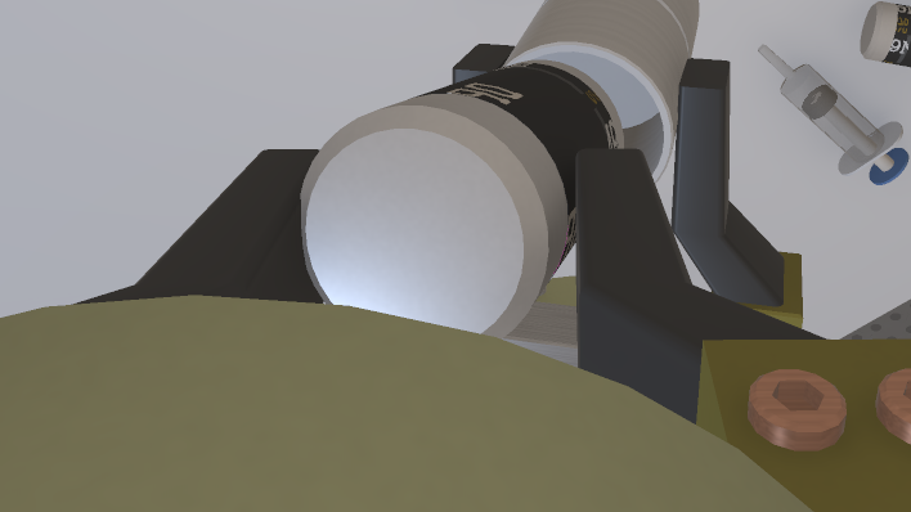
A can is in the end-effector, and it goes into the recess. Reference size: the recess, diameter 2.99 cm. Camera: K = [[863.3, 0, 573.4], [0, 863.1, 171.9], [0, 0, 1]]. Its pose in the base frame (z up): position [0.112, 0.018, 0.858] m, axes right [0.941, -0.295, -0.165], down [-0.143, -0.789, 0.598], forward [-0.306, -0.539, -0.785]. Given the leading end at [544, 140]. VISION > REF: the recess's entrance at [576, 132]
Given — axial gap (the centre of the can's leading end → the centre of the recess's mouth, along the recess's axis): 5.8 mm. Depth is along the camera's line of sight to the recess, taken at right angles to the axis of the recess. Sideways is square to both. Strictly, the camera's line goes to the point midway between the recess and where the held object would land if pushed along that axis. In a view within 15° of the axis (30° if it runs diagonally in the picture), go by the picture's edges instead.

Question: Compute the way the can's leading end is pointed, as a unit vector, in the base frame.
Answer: [-0.08, -0.41, -0.91]
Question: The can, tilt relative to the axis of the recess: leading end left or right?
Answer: right
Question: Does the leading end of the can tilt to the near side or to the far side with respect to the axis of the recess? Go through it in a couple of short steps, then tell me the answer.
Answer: Leading end at [544, 140]
50 mm back along its center line: [441, 220]
If it were straight, that would be at [447, 350]
The difference has a component of 99.9 px to the near side
At about 6.5 px/mm, that's 99.9 / 6.5 = 15.4 mm
Its tail end leans asin(15.4 / 50) = 18° that way, so its leading end points to the far side
So: far side
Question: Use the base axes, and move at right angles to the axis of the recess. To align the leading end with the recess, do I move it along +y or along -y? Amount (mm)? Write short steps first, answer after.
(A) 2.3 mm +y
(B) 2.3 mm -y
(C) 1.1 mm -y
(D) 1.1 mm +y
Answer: Move right ≈ 4.3 mm, along [0.80, -0.60, 0.06]
Move to the far side ≈ -0.3 mm, along [-0.60, -0.79, 0.08]
y: 4.3 × -0.6 + -0.3 × -0.79 = -2.3 mm
So: B
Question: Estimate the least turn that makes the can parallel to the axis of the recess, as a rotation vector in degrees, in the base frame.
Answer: [19, -5, 1]
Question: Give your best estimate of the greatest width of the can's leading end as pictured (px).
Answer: 139
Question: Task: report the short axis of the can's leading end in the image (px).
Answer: 132
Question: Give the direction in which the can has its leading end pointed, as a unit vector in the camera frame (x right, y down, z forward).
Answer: [0.19, -0.21, 0.96]
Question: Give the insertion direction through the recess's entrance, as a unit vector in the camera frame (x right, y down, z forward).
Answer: [0.20, -0.52, 0.83]
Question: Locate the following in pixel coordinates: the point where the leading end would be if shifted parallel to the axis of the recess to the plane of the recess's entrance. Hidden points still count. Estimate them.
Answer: [552, 124]
